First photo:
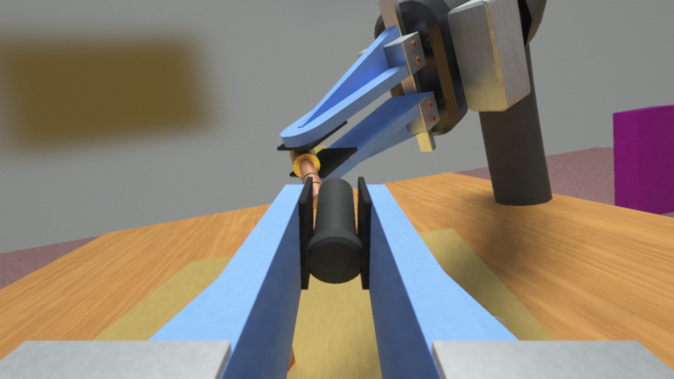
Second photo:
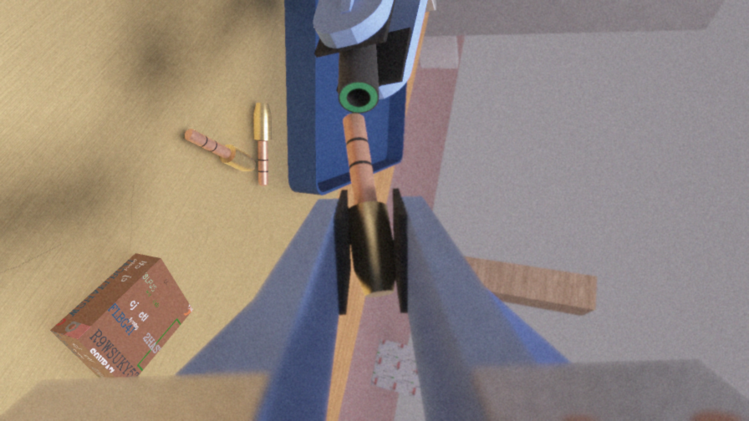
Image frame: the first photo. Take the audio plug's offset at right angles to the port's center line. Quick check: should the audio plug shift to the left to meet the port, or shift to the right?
It should shift to the right.
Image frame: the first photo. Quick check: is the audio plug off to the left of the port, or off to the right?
It's off to the left.
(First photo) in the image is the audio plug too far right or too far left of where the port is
too far left
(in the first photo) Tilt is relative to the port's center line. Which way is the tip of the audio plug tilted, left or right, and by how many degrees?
Right, 13 degrees
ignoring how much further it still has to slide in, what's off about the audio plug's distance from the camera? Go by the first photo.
it's too far
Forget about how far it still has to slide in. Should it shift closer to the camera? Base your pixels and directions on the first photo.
Yes
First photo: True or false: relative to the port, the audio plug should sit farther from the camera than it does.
False
